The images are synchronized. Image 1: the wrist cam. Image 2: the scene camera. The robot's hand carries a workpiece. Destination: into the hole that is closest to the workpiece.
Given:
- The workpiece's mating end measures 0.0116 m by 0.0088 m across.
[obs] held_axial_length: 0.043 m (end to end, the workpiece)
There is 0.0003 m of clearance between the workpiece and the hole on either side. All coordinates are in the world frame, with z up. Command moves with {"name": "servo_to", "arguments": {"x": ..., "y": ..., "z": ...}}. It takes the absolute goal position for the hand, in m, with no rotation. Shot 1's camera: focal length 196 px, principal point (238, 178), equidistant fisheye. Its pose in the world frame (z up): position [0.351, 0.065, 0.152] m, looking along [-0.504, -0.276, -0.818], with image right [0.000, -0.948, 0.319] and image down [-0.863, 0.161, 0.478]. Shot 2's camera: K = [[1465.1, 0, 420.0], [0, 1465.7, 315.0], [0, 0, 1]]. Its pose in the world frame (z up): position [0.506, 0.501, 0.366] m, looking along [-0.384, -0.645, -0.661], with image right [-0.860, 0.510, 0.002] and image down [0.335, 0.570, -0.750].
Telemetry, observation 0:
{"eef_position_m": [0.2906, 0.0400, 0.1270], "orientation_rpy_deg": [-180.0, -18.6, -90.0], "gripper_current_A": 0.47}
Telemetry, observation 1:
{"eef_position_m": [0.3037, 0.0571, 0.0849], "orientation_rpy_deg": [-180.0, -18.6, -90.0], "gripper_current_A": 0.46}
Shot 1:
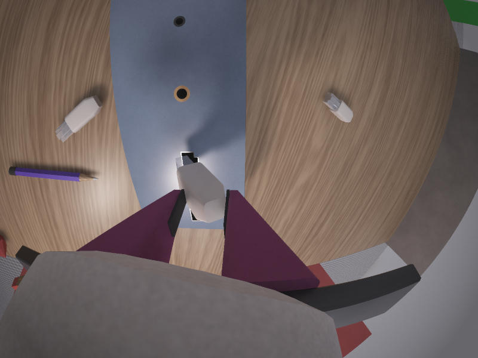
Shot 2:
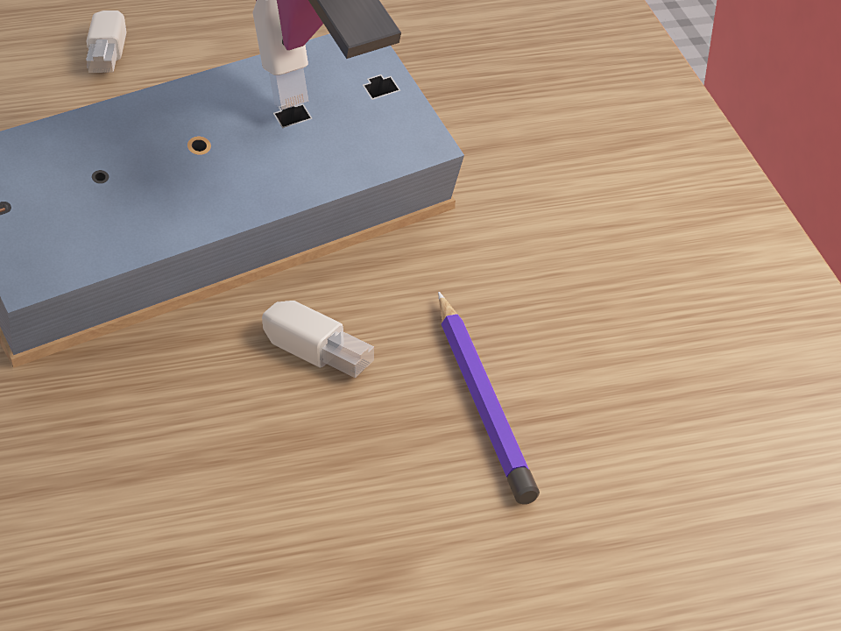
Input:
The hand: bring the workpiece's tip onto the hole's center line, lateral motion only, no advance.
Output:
{"name": "servo_to", "arguments": {"x": 0.3018, "y": 0.0561, "z": 0.0852}}
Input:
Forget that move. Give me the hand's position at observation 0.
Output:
[0.2906, 0.0400, 0.1270]
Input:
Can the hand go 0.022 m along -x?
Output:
{"name": "servo_to", "arguments": {"x": 0.2817, "y": 0.0571, "z": 0.0849}}
